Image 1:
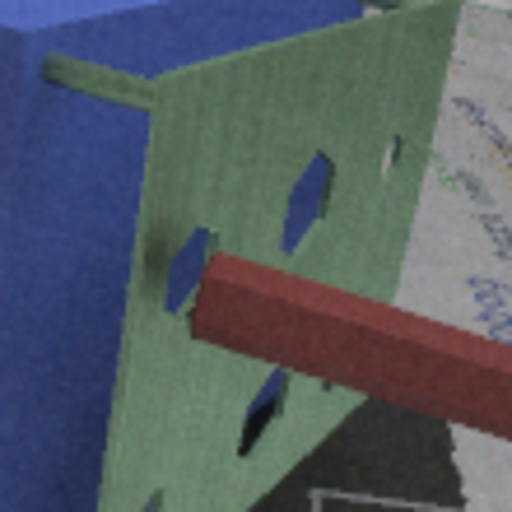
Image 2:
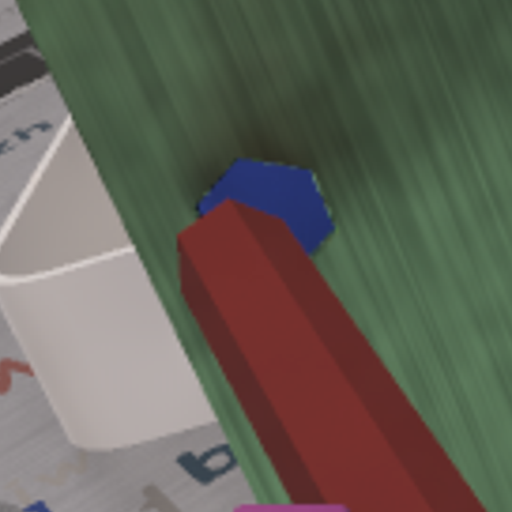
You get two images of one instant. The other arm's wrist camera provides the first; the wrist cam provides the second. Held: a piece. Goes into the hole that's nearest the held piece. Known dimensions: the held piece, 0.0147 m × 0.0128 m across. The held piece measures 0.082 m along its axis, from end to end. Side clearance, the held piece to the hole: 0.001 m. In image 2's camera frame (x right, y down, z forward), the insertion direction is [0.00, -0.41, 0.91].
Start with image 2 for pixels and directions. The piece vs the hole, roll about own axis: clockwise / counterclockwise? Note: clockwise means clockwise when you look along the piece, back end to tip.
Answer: clockwise
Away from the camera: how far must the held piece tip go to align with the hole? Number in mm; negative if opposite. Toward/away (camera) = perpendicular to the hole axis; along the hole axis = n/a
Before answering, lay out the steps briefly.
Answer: Image 2: tip at (229, 251), hole at (265, 220)
Image 1: tip at (198, 293), hole at (192, 272)
Let g be the gap along the axis, d the offset away from image 2's camera, and s the offset to the right in image 2
s ≈ -3.4 mm
In image 2 it looks 4.5 mm out along the axis: 0.44 g + 0.9 d + 0.02 s = 4.5
In image 1 it looks 2.1 mm out along the axis: 0.91 g - 0.04 d + 0.41 s = 2.1
Solving: g = 4.0 mm, d = 3.1 mm
Answer: -3.1
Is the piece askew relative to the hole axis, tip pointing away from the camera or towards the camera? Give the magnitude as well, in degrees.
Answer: 7° away
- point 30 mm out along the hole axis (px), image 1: (356, 339)
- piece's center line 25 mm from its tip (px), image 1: (348, 340)
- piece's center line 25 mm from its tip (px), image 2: (284, 342)
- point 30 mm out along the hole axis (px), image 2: (240, 343)
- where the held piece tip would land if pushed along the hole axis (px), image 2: (233, 236)
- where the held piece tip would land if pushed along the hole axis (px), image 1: (177, 284)
